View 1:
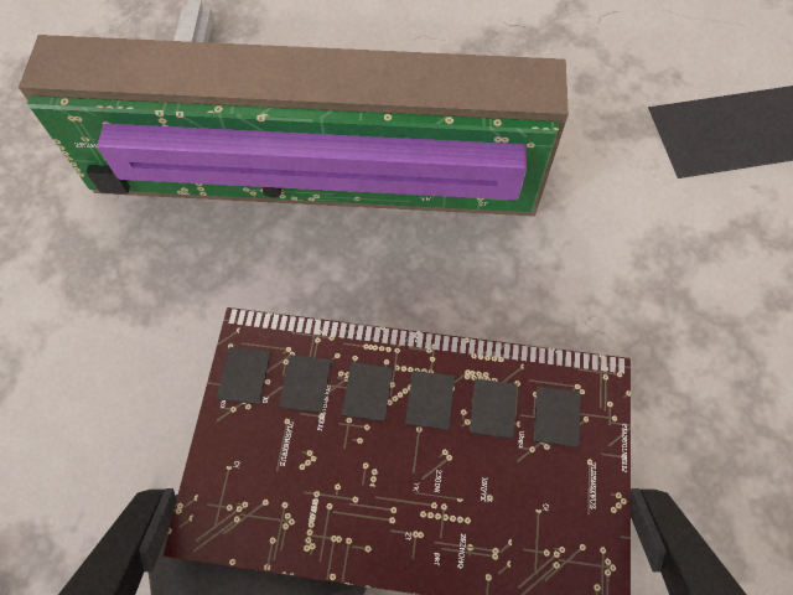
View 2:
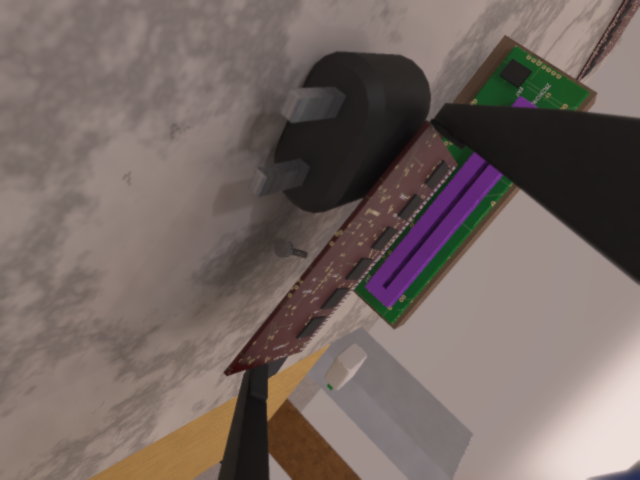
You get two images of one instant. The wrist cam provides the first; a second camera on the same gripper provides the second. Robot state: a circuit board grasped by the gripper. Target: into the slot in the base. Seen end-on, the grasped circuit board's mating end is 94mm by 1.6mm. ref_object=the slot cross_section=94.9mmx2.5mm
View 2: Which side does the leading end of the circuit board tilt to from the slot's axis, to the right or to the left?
Left
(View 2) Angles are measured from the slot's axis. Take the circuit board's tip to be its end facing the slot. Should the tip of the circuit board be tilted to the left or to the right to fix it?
The tip should be tilted to the right.
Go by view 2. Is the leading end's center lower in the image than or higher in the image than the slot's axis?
Lower
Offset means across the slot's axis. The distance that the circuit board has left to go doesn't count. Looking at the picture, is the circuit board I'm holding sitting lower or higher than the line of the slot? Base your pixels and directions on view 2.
lower
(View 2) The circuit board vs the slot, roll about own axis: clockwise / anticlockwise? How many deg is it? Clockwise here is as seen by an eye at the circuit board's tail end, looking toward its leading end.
0 deg
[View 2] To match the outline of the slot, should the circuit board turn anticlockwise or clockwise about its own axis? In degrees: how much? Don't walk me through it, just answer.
0 deg
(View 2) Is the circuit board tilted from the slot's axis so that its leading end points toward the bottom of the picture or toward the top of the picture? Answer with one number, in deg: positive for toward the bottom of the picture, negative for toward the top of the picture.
4
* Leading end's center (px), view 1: [425, 333]
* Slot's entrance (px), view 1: [313, 174]
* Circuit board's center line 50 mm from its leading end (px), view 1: [395, 560]
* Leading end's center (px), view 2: [374, 261]
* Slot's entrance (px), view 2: [450, 207]
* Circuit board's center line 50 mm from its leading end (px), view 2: [327, 256]
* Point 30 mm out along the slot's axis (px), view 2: [435, 202]
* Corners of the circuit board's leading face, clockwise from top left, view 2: [450, 167], [453, 170], [305, 347], [302, 344]
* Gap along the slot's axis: 41.5 mm
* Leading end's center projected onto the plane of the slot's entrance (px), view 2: [403, 258]
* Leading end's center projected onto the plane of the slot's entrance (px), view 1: [433, 183]
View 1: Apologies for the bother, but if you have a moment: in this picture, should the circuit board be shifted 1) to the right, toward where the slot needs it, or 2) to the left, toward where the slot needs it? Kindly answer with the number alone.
2
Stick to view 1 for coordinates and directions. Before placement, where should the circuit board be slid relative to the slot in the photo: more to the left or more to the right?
It should be slid more to the left.
